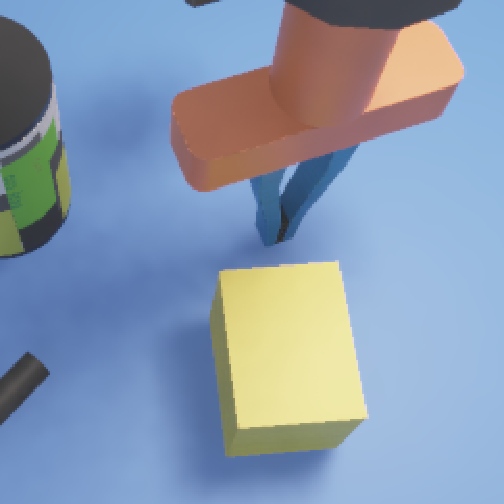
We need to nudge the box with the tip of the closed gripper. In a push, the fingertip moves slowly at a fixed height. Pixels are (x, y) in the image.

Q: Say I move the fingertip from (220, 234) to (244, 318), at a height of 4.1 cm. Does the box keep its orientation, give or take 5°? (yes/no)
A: no
